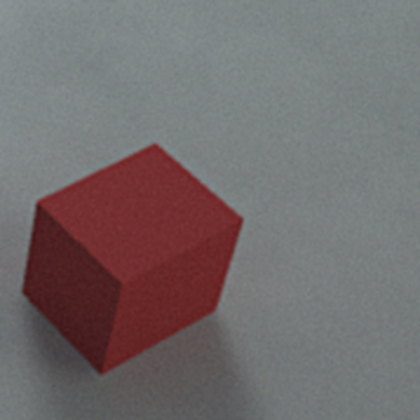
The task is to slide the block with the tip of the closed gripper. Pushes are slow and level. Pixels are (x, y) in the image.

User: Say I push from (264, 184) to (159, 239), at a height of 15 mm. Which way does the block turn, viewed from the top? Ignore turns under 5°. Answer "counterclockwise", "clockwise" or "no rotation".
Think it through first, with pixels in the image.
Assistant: In the image, it goes mostly left.
The center of mass is at (128, 257).
The push's line passes through the center of mass.
Pushing left, through the center of mass, slides it with almost no turn.
Answer: no rotation
